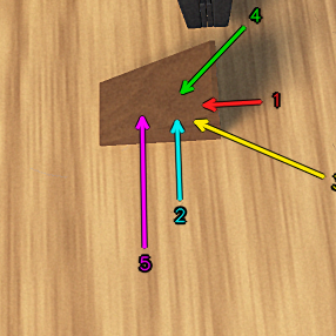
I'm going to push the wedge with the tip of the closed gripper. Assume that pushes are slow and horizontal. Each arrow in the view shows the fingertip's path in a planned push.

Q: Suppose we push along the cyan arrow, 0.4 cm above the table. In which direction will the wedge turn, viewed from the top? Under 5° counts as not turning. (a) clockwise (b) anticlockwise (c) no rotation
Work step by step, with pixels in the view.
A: The push goes from (179, 198) to (177, 122).
In the view, it goes mostly up.
The center of mass is at (173, 101). Projected to the push's height, it's at (175, 107).
The push's line passes through the center of mass.
Pushing up, through the center of mass, slides it with almost no turn.
Answer: c
